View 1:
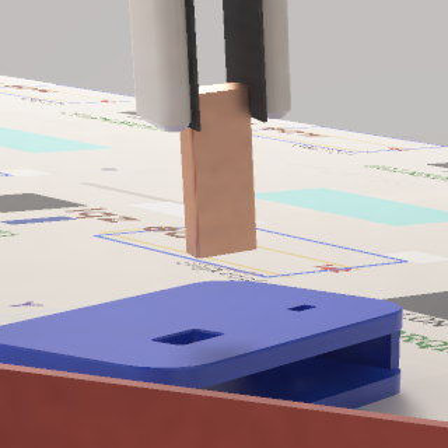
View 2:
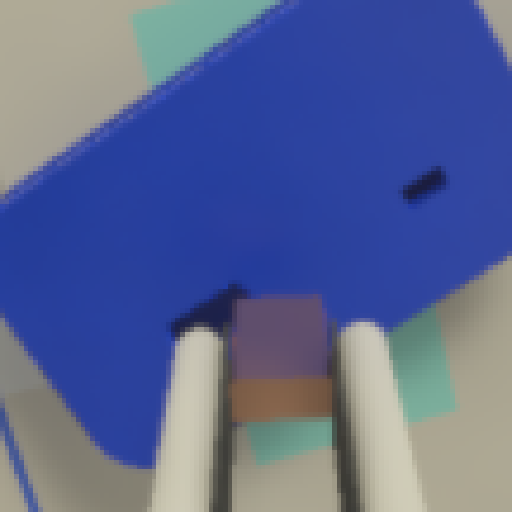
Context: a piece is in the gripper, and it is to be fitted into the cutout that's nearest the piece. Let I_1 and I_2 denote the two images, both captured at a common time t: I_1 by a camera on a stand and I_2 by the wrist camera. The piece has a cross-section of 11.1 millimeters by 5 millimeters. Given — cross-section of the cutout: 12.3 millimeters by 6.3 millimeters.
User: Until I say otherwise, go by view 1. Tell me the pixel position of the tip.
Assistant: [221, 250]
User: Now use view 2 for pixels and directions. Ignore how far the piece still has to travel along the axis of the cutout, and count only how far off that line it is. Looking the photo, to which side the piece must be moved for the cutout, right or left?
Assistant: Left
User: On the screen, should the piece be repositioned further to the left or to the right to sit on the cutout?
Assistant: It should be repositioned further to the left.
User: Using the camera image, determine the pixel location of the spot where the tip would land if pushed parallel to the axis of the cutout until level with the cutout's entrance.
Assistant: [268, 289]
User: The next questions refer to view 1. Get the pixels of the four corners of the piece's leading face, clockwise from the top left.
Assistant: [185, 251], [245, 242], [258, 249], [197, 258]
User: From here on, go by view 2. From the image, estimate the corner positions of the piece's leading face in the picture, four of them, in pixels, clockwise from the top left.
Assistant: [235, 298], [322, 294], [322, 331], [236, 335]
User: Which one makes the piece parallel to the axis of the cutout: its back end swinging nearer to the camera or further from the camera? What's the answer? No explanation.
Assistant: nearer
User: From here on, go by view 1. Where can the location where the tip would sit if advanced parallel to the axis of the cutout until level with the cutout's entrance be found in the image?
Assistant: [221, 328]
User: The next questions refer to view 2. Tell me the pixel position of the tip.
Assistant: [279, 315]
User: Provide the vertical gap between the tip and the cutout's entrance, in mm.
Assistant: 13
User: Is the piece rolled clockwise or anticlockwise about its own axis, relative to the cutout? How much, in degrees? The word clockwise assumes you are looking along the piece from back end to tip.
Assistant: 30 degrees clockwise
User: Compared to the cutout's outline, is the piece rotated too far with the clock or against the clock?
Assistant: with
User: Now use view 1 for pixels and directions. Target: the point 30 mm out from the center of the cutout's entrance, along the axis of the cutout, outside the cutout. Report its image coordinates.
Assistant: [189, 153]
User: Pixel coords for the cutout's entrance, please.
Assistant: [188, 336]
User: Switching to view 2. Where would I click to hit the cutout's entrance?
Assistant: [213, 323]
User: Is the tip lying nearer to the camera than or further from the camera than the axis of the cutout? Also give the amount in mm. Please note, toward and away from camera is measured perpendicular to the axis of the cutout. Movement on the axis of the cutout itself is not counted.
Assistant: 2 mm nearer
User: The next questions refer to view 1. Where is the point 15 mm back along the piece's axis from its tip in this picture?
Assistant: [217, 161]
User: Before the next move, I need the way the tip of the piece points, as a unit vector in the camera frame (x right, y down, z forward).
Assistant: [0.01, 0.93, 0.37]
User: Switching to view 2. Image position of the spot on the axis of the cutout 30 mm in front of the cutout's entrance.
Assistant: [228, 392]
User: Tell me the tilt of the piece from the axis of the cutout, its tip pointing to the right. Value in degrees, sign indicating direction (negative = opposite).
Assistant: 7
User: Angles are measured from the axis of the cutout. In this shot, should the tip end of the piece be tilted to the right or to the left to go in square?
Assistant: It should be tilted to the left.
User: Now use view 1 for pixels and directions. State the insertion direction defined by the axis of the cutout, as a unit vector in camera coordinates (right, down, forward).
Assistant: [-0.04, 0.96, 0.26]
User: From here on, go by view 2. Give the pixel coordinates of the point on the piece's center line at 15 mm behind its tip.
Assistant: [280, 358]
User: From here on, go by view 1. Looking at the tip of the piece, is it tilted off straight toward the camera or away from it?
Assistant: Away
